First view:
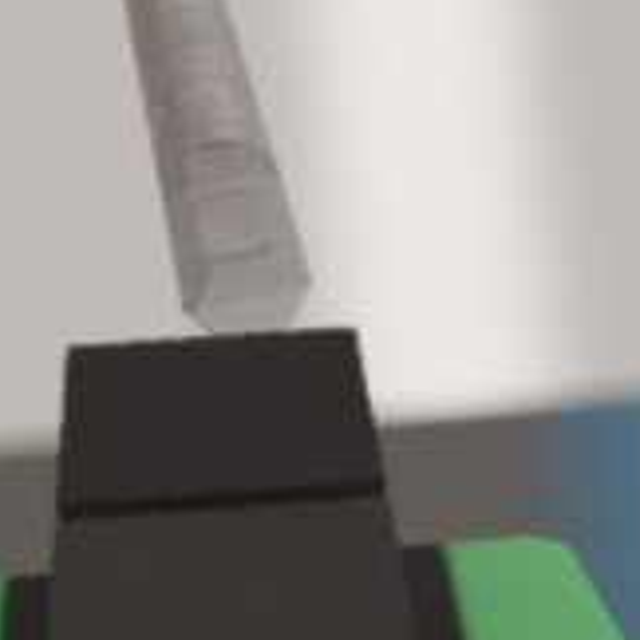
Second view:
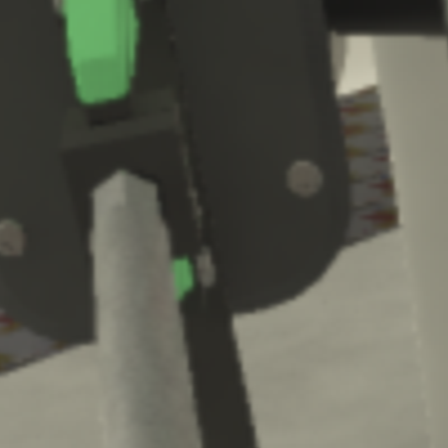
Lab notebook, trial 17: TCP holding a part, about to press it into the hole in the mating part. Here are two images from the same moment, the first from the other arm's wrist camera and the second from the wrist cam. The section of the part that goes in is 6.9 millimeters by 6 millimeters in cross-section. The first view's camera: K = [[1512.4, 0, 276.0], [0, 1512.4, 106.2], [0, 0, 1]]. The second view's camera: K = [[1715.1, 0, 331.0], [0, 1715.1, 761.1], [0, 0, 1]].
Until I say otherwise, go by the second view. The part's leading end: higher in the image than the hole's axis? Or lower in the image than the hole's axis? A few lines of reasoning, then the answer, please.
Tip at [126, 205], hole at [133, 203]
Gap along the axis ≈ 9.4 mm
Pushed straight in, it lands at [127, 183]
Its miss has a component of 20.3 px up in the image
Scale that way ≈ 10.17 px/mm
Offset = 20.3 / 10.17 = 2.0 mm
Answer: Higher
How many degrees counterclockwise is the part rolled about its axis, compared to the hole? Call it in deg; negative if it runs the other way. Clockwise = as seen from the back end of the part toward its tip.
-6
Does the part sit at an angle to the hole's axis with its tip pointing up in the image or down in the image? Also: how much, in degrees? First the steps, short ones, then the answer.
Tip at [126, 205]
50 mm back along its center line: [150, 427]
If it were straight, that would be at [122, 367]
The difference has a component of 62.7 px down in the image
At about 13.45 px/mm, that's 62.7 / 13.45 = 4.7 mm
Its back end leans asin(4.7 / 50) = 5° that way, so its tip points up in the image
Answer: 5 deg up
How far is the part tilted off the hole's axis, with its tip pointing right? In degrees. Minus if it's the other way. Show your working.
Tip at [126, 205]
50 mm back along its center line: [150, 427]
If it were straight, that would be at [122, 367]
The difference has a component of 23.9 px right
At about 13.94 px/mm, that's 23.9 / 13.94 = 1.7 mm
Its back end leans asin(1.7 / 50) = 2° that way, so its tip points left
Answer: -2
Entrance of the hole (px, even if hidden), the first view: [218, 433]
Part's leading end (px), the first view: [249, 302]
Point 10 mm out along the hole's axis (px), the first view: [209, 296]
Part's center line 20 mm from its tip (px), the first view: [198, 98]
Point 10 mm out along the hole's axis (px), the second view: [132, 227]
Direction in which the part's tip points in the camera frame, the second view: [-0.13, -0.58, 0.80]
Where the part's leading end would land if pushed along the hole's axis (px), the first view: [262, 432]
